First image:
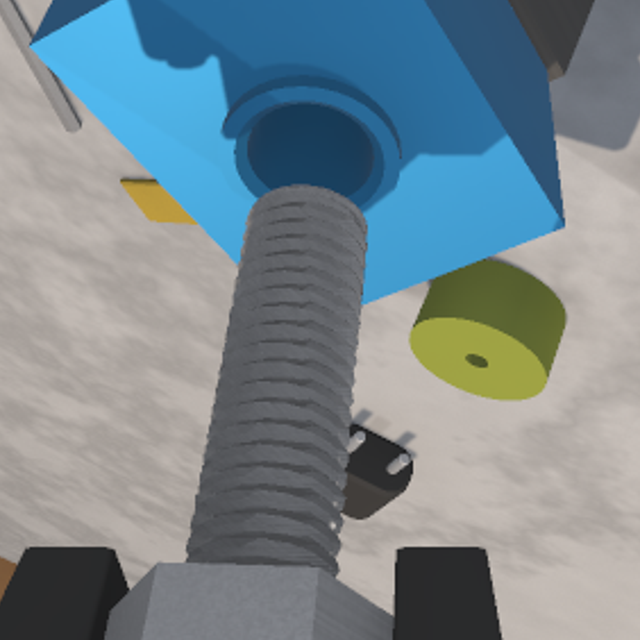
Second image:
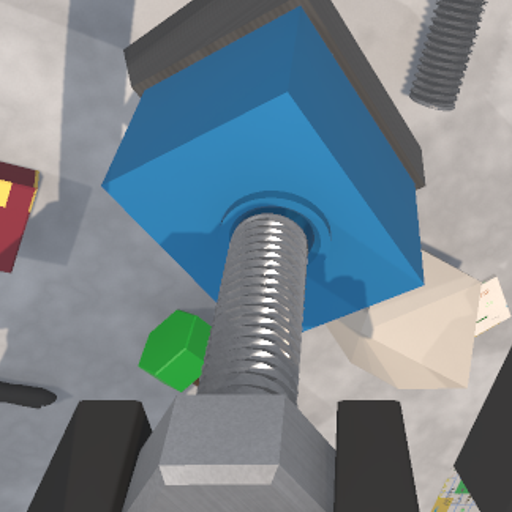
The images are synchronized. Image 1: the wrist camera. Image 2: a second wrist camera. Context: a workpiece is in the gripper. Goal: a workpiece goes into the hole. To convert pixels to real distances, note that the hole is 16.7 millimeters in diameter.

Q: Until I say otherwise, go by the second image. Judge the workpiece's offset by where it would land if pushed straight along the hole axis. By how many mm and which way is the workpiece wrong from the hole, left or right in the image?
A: 1 mm left
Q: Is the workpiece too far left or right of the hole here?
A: left
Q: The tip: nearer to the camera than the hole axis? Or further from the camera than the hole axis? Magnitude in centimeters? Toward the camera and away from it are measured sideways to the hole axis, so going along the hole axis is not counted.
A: Nearer, 0.5 cm
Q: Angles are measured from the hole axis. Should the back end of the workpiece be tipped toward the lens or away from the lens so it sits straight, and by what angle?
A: Away from the lens, 6°
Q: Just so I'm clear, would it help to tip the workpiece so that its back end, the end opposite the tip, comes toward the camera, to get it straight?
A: No
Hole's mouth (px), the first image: [309, 162]
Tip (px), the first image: [308, 224]
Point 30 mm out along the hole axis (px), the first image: [283, 333]
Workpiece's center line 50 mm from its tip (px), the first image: [257, 598]
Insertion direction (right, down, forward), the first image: [0.01, -0.71, 0.71]
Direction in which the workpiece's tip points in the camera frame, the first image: [0.02, -0.78, 0.63]
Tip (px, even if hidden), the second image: [270, 243]
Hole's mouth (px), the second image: [275, 241]
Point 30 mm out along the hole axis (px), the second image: [260, 350]
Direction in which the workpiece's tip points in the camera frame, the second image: [-0.02, -0.55, 0.83]
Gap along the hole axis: 0.6 cm
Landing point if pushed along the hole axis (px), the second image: [272, 223]
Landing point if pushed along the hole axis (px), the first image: [313, 192]
